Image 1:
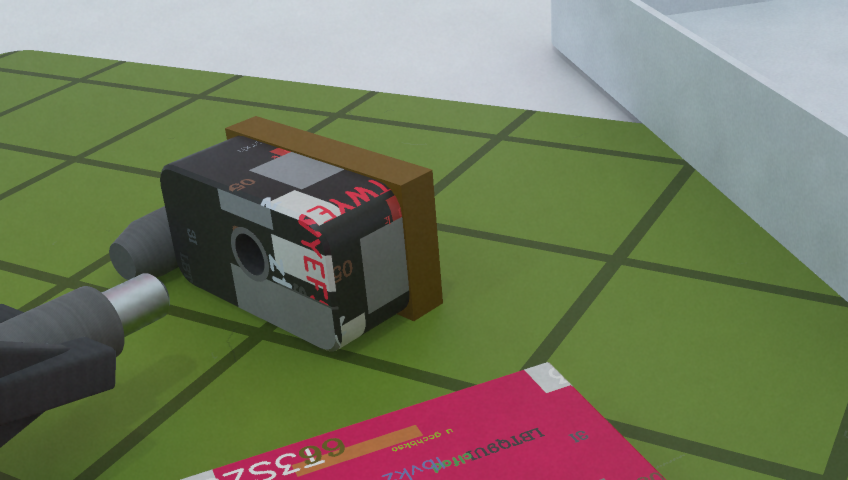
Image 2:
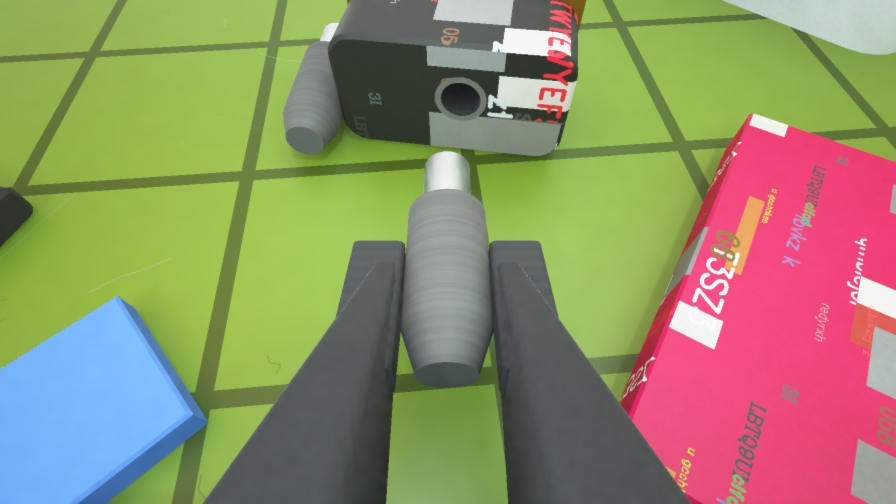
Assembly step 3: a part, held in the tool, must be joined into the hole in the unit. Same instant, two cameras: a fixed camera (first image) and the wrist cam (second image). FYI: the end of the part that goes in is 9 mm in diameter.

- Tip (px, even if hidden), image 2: [447, 164]
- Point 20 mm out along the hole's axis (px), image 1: [166, 295]
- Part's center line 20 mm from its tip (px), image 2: [447, 242]
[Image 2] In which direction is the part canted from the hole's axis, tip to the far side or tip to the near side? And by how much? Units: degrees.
7° to the far side
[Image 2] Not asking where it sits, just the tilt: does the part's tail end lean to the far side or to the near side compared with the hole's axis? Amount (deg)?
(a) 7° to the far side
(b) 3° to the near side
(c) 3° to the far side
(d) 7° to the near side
d
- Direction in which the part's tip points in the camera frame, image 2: [0.00, -0.79, 0.62]
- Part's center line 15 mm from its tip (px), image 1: [93, 324]
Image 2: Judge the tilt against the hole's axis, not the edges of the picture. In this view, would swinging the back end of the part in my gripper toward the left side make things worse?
No
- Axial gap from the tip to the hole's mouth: 21.8 mm
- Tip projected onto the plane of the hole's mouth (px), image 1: [249, 247]
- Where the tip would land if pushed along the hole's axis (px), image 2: [461, 94]
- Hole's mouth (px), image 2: [460, 99]
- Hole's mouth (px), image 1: [249, 254]
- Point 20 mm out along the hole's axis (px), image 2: [447, 163]
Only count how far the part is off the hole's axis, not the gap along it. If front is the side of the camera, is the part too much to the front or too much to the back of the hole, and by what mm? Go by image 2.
Too much to the front, 1.6 mm.
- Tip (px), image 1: [157, 293]
